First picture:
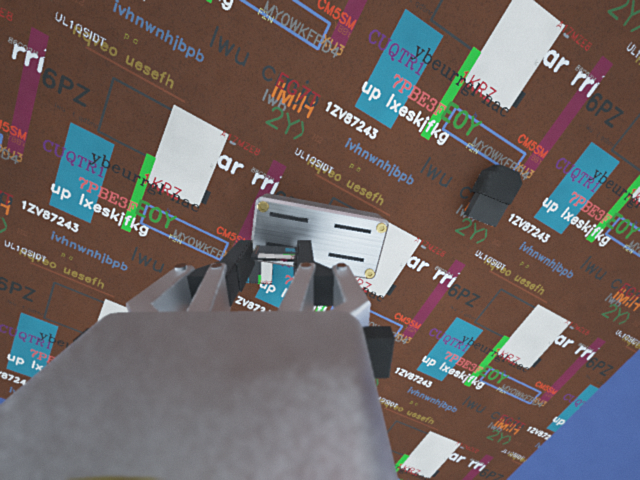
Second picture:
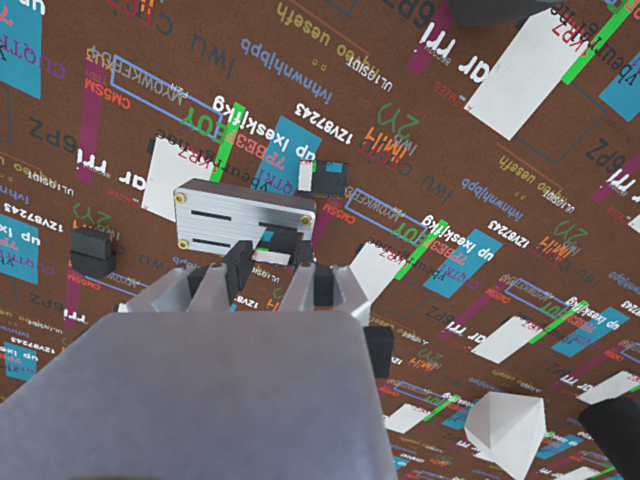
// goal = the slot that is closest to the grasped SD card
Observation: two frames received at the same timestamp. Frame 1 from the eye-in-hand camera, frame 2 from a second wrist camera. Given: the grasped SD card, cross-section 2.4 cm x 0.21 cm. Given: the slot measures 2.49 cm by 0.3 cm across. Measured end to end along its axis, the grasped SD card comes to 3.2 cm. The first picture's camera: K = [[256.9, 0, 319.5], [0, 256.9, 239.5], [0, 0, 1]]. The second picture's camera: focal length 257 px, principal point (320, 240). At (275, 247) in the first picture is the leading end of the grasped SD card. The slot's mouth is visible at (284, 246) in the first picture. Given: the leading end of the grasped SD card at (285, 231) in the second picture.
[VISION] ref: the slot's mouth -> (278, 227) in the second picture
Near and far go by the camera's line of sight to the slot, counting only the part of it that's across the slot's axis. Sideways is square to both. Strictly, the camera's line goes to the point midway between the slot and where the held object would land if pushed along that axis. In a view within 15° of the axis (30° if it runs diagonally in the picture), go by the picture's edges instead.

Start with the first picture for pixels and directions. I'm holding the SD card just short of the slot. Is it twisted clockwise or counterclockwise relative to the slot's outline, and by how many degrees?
Counterclockwise, 5 degrees.

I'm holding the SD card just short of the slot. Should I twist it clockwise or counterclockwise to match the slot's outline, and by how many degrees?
Clockwise, 5 degrees.

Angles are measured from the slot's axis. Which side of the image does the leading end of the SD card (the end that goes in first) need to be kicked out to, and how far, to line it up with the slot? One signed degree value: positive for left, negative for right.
-4°

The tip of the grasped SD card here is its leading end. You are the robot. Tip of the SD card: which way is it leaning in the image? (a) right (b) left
b

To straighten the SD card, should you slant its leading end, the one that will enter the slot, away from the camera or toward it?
toward

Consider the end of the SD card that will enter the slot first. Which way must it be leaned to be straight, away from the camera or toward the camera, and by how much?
Toward the camera, 8°

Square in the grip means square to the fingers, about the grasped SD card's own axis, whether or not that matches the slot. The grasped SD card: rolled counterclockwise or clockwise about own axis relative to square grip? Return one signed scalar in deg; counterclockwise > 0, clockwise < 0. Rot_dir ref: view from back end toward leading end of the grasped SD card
-5
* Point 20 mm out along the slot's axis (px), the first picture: (280, 257)
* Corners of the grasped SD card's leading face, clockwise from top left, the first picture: (256, 244), (294, 247), (294, 250), (256, 248)
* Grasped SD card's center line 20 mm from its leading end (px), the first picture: (274, 254)
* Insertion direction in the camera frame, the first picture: [-0.03, -0.28, 0.96]
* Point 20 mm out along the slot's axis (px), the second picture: (272, 242)
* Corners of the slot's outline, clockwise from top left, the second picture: (258, 221), (297, 228), (296, 232), (258, 225)
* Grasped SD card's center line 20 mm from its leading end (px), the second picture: (277, 250)
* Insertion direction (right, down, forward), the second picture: [0.01, -0.48, 0.88]
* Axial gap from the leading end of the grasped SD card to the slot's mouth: 0.39 cm
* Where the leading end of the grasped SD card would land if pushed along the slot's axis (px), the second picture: (286, 228)
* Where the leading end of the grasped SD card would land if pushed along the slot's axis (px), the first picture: (276, 245)

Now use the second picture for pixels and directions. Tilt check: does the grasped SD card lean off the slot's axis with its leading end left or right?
Right
